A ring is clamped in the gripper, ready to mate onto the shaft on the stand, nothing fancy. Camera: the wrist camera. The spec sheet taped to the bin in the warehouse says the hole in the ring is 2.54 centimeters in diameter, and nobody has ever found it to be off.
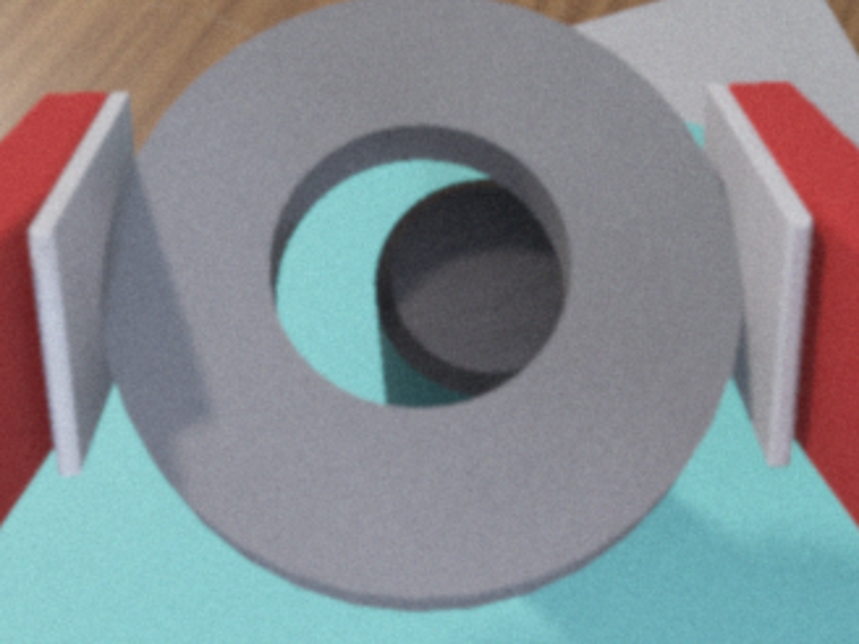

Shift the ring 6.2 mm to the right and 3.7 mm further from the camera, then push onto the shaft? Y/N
Yes. It's already straight, so go ahead.
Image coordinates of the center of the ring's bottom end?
(420, 289)
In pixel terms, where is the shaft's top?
(490, 276)
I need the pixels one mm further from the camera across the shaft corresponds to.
10.1
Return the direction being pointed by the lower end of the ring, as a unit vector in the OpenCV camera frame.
[0.02, 0.51, 0.86]
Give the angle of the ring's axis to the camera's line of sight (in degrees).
21°
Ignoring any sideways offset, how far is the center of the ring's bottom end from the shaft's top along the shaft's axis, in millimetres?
5.1 mm
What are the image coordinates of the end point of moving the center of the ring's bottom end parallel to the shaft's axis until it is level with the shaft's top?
(421, 309)
